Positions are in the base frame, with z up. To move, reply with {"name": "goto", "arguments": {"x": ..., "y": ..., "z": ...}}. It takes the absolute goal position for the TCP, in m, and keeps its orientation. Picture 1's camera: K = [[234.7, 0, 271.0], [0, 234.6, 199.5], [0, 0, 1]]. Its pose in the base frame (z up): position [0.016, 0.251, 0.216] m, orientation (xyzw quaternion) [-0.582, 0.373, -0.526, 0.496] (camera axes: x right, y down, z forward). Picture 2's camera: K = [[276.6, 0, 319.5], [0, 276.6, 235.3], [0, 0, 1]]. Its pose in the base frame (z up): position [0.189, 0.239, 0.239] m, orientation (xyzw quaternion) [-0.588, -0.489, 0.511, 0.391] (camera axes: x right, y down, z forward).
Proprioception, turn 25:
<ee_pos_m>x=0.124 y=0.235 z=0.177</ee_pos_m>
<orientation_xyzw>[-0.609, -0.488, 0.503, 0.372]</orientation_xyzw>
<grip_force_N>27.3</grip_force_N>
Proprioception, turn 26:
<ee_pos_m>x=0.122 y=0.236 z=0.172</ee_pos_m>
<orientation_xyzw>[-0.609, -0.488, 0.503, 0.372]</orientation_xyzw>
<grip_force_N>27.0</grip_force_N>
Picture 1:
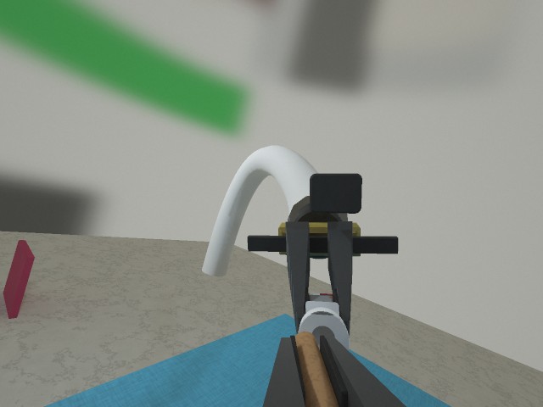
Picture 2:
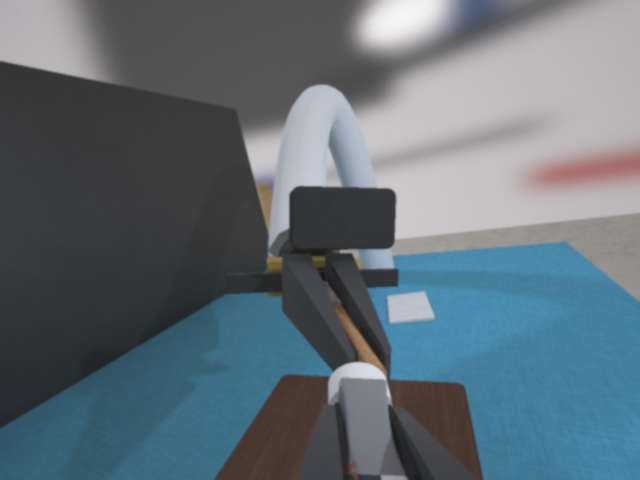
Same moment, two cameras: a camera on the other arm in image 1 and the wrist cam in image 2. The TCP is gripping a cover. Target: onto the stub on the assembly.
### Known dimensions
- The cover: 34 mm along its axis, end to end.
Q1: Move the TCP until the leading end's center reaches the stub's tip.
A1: {"name": "goto", "arguments": {"x": 0.118, "y": 0.242, "z": 0.170}}
